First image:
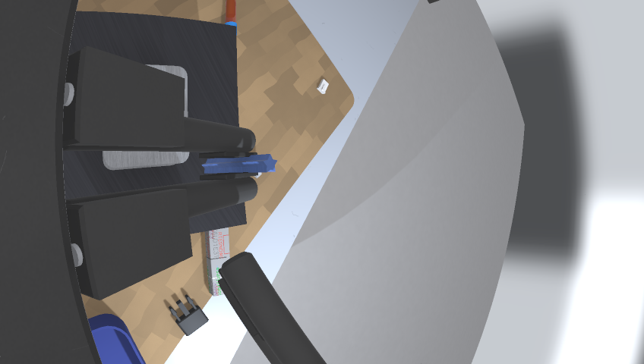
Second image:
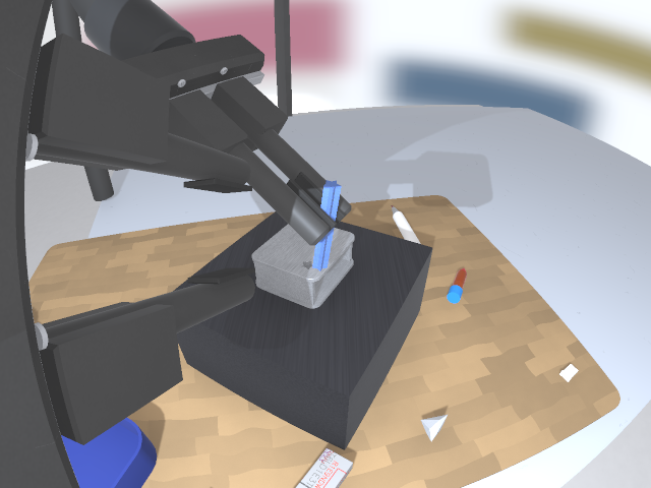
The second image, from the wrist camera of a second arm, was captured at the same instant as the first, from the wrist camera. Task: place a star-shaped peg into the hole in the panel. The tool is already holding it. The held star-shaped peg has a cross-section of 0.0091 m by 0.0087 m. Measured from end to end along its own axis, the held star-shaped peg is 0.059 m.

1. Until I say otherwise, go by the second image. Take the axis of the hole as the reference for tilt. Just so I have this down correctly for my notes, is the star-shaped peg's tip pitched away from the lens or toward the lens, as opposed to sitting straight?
Away
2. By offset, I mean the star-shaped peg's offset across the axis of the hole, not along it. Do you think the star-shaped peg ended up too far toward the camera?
Yes
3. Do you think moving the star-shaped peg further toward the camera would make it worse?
Yes
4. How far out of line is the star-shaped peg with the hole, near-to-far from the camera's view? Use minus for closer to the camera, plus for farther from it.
-25.1 mm
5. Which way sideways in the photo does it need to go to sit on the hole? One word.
left
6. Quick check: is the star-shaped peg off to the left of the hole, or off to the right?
It's off to the right.
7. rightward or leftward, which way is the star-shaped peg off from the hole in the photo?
rightward
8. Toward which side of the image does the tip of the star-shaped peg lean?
Left
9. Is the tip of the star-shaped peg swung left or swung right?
It's swung left.
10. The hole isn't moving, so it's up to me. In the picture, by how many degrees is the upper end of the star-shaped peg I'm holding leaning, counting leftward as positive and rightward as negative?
-6.9°
